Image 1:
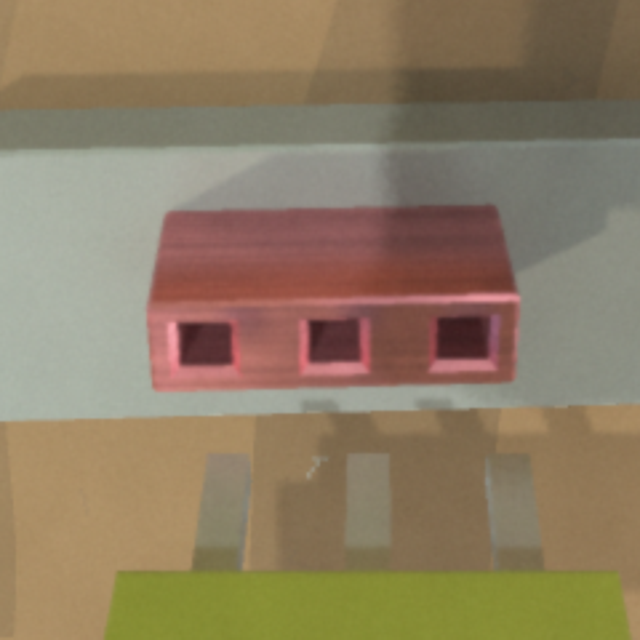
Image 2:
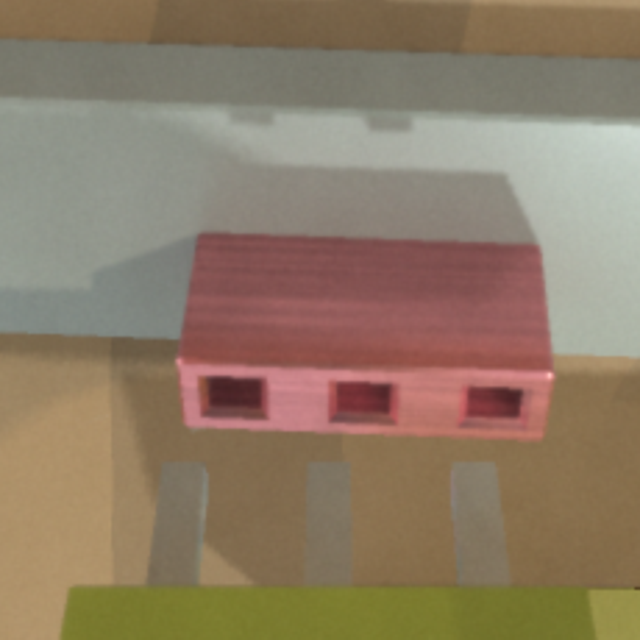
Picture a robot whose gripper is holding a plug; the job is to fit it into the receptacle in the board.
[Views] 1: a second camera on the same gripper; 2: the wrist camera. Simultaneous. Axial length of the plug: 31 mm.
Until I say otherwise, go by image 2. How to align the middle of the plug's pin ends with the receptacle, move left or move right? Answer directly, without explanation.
Right
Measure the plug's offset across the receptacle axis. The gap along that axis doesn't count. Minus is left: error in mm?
-3 mm
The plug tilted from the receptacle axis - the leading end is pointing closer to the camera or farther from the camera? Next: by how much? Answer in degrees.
7 degrees farther
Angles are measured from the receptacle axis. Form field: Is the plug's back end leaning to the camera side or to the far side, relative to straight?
The back end leans 7° to the camera side.
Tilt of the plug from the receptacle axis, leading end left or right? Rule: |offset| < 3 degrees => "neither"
neither
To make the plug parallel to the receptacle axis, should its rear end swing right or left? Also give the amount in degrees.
2 degrees left
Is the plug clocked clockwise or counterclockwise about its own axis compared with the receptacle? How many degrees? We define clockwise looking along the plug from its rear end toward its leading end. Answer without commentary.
0 degrees
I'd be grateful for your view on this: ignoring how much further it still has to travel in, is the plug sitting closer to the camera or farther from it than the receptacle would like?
closer
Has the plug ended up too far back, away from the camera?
No
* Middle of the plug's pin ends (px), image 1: [368, 467]
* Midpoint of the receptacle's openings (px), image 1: [334, 346]
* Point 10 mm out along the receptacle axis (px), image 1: [336, 422]
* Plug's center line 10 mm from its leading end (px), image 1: [368, 570]
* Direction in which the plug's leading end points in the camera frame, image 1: [0.00, -0.50, 0.87]
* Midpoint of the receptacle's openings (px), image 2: [363, 403]
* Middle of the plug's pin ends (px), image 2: [328, 477]
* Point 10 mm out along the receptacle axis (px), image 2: [360, 503]
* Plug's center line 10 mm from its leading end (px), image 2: [328, 584]
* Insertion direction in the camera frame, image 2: [0.04, -0.59, 0.80]
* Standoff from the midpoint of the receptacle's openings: 11 mm
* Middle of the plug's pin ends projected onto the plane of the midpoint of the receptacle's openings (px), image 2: [334, 371]
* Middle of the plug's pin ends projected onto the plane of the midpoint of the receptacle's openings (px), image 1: [363, 384]
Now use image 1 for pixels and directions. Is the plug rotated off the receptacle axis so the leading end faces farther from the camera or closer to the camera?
Closer
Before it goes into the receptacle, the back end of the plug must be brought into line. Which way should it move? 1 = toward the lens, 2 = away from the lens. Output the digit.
1
